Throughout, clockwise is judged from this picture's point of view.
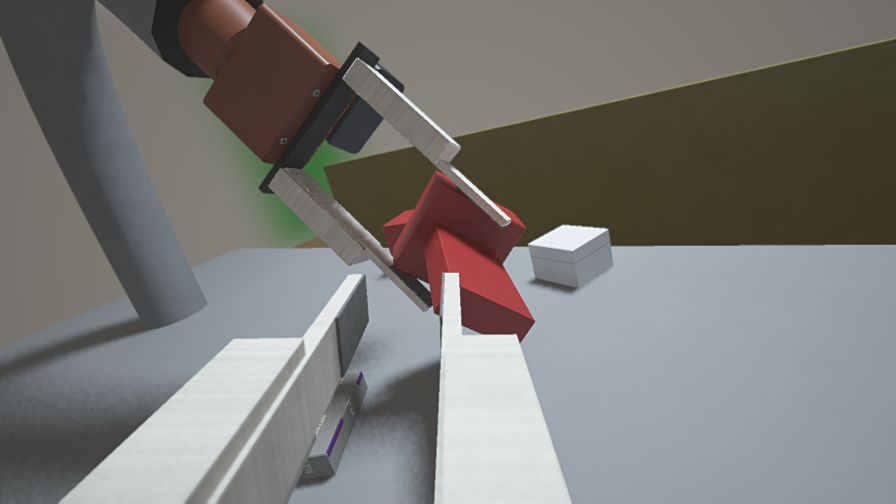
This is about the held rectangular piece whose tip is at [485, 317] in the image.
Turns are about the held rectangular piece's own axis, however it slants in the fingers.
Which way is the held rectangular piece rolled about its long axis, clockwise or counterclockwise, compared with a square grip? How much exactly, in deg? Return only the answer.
Counterclockwise, 10 degrees
